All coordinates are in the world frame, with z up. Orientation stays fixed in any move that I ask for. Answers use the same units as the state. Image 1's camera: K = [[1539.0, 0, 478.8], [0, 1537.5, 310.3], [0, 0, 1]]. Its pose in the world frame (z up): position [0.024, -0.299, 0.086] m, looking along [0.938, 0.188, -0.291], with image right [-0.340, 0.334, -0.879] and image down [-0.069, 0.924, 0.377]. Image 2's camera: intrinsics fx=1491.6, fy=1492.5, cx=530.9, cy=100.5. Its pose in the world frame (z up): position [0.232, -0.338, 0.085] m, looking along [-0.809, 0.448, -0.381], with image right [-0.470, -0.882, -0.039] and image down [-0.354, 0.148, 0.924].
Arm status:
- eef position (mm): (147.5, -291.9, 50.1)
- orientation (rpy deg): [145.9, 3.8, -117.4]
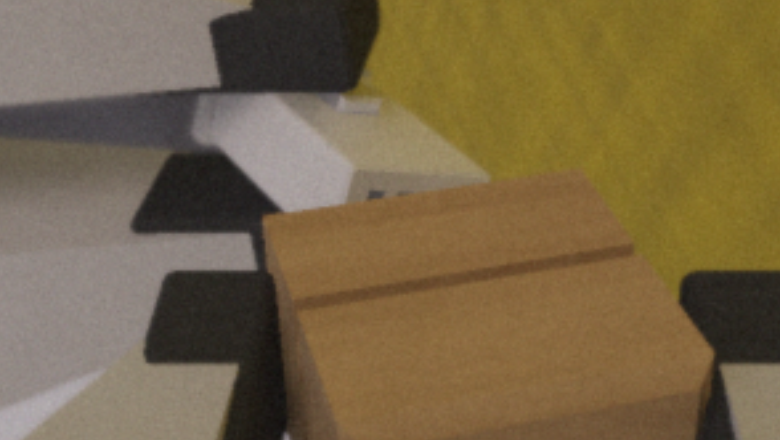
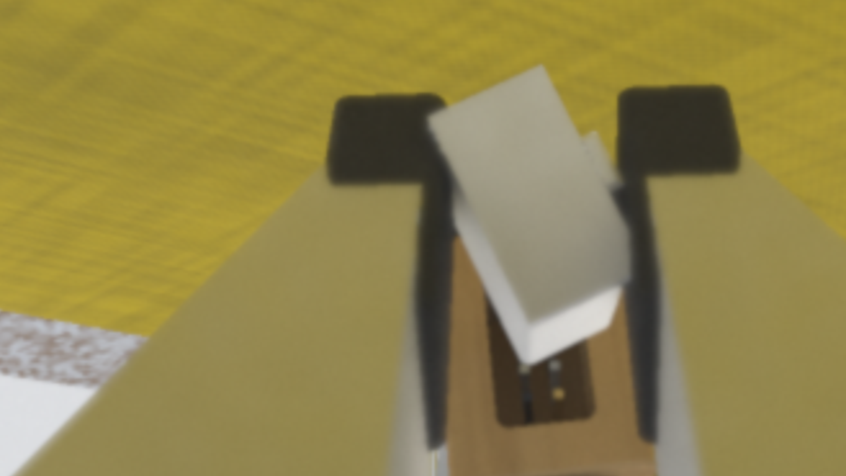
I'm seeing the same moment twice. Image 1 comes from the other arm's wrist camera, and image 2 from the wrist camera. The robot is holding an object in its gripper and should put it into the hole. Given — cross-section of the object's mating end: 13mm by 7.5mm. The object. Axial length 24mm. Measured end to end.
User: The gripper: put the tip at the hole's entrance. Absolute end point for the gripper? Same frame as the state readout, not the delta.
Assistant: (138.4, -287.9, 53.7)
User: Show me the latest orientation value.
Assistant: [145.9, 3.8, -117.4]
